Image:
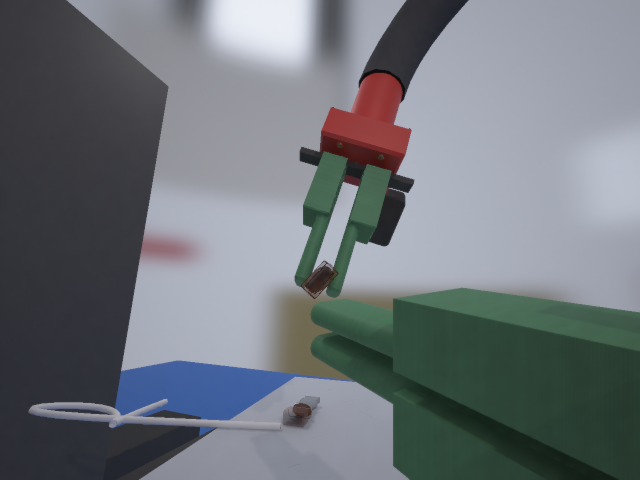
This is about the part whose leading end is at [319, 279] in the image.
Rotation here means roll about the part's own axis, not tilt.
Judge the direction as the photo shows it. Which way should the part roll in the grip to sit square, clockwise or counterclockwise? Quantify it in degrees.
counterclockwise, 25.5°

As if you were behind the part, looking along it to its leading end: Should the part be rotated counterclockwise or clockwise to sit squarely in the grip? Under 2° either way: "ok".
clockwise
